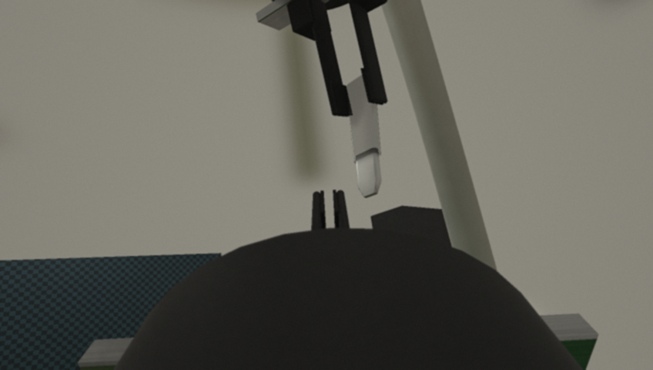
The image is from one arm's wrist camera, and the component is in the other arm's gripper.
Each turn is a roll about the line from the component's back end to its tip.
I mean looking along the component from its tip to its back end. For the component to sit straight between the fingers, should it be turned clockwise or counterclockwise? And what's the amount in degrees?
9 degrees clockwise
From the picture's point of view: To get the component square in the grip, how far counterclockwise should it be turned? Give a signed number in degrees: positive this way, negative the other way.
-9
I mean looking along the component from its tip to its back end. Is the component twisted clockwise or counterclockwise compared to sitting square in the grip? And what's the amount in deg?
9 degrees counterclockwise
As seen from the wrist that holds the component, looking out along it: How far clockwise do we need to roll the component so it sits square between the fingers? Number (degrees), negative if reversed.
-9
